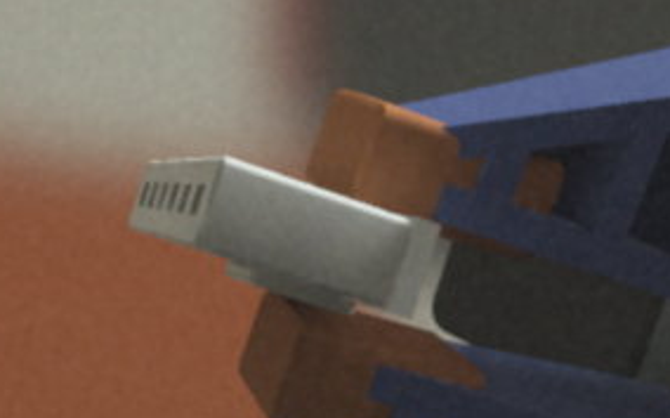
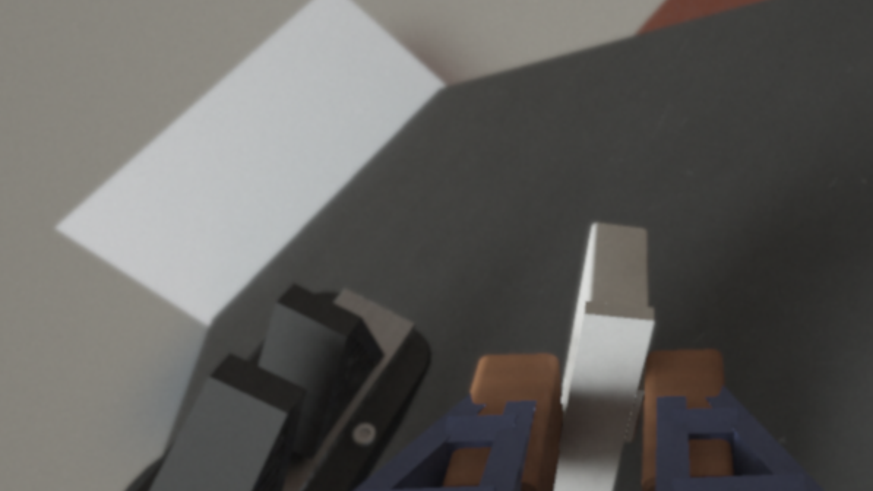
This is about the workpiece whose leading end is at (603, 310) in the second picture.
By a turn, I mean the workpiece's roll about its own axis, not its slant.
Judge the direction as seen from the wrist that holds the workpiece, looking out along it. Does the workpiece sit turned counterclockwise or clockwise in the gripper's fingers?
Clockwise
